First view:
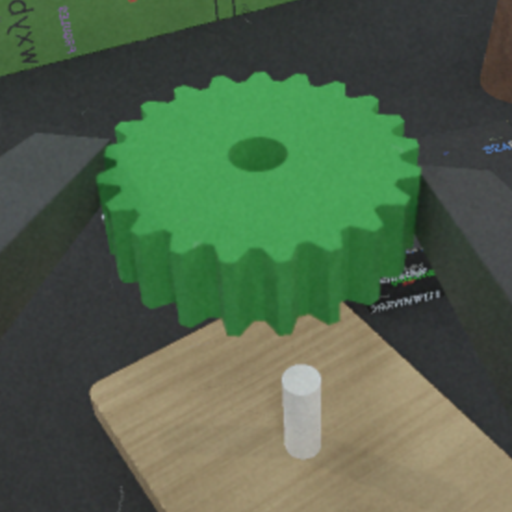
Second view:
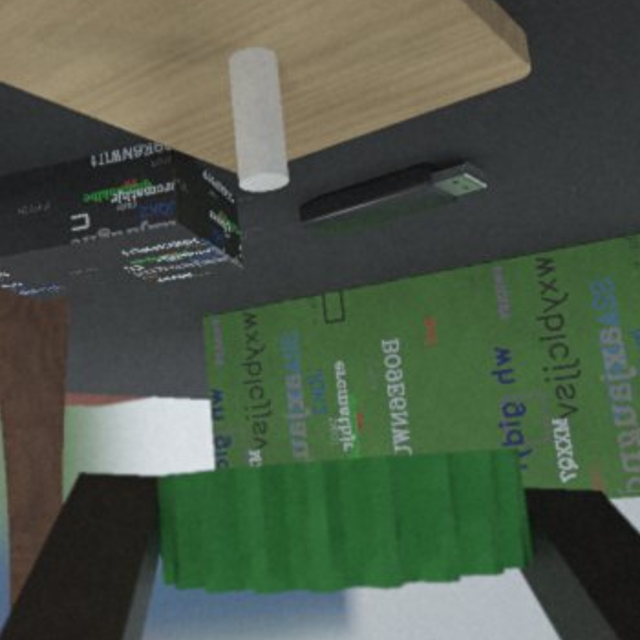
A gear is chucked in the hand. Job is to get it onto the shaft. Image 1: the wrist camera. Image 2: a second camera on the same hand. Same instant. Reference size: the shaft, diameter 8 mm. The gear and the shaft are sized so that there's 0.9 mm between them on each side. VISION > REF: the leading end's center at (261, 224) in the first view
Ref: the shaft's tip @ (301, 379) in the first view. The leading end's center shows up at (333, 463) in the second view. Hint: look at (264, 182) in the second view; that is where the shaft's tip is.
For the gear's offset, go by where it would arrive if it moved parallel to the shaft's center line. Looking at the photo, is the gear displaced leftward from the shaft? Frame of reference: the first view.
Yes
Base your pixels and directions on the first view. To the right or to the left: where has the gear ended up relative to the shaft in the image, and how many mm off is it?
To the left, 6.3 mm
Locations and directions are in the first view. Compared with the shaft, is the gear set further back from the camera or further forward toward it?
Further forward
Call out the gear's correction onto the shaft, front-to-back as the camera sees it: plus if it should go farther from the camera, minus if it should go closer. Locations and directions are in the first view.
+3.6 mm
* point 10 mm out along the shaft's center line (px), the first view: (300, 347)
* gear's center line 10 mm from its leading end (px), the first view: (259, 178)
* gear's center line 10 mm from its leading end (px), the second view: (339, 532)
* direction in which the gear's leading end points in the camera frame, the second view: [-0.07, -0.98, 0.20]
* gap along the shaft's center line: 45.8 mm
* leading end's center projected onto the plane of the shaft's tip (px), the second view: (302, 170)
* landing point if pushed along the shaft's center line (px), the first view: (271, 394)
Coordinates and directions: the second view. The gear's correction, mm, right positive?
-6.3 mm
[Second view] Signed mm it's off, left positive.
-6.3 mm
